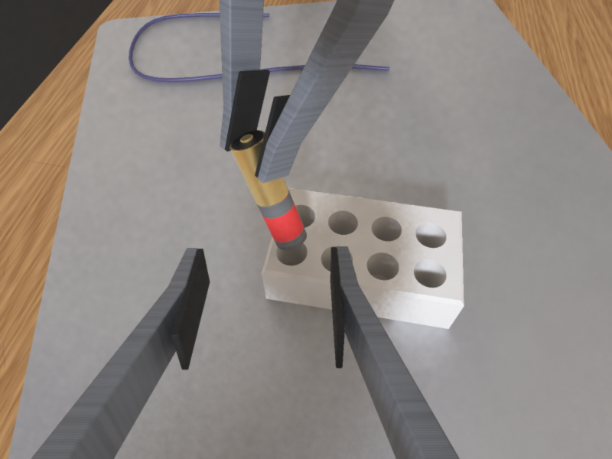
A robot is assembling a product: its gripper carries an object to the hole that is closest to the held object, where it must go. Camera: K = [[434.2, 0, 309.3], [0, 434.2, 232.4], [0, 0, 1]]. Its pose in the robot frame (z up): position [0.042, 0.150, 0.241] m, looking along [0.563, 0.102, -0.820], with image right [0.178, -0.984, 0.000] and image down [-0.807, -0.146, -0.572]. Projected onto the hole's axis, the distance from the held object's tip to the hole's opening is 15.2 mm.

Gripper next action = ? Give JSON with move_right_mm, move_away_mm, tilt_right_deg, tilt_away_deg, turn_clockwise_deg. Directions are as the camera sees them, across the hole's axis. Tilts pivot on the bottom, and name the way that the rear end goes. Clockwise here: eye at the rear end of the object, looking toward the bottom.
{"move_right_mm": -0.4, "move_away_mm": 1.2, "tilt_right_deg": 16, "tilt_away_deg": -17, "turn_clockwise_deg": 0}

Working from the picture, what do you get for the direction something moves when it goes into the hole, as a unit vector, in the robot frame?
[0.00, 0.00, -1.00]

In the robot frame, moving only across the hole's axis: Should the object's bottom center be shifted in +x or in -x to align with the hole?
+x

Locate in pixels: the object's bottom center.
(291, 239)

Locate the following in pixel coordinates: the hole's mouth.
(291, 252)

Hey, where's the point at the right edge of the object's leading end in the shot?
(307, 235)

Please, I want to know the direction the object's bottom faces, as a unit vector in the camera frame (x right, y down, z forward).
[0.30, 0.74, 0.61]

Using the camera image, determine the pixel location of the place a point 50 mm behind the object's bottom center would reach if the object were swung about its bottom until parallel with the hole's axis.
(288, 180)

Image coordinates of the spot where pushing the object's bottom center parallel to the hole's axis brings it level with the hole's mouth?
(292, 253)
